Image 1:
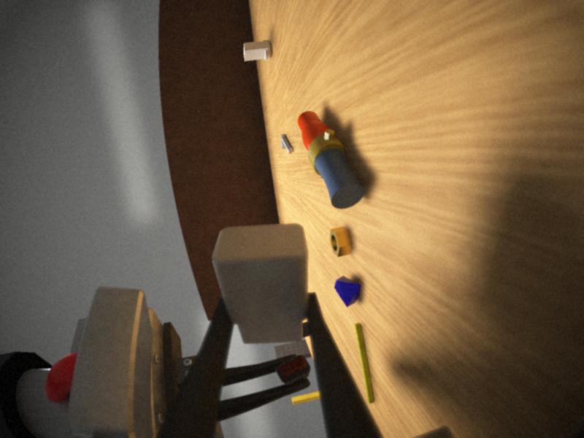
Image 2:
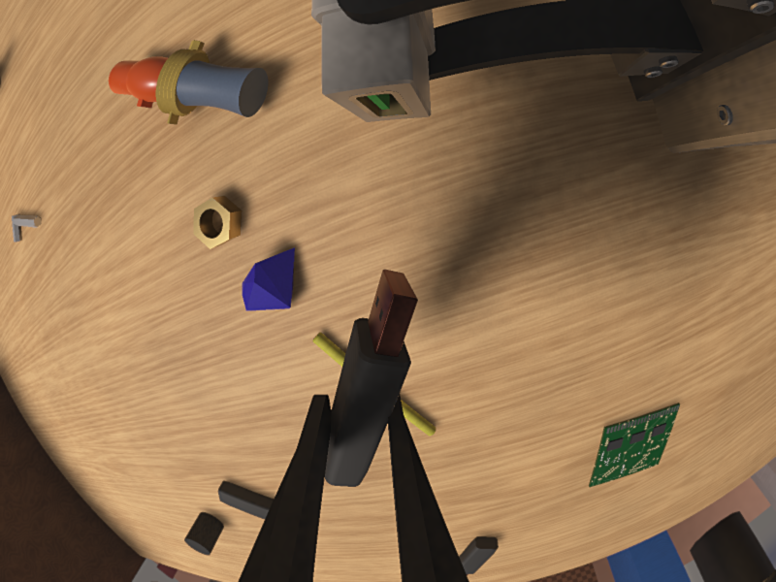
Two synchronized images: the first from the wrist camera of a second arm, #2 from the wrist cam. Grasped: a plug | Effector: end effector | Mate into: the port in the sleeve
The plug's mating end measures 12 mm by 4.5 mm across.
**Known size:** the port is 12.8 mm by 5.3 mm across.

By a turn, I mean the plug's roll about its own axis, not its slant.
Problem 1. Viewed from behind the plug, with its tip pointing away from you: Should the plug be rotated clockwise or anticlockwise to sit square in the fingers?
anticlockwise

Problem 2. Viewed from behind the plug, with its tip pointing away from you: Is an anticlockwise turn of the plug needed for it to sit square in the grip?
yes

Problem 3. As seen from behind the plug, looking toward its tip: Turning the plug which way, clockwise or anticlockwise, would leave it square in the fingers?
anticlockwise

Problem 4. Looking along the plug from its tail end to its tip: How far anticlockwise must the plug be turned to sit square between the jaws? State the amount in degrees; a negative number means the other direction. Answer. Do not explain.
6.1
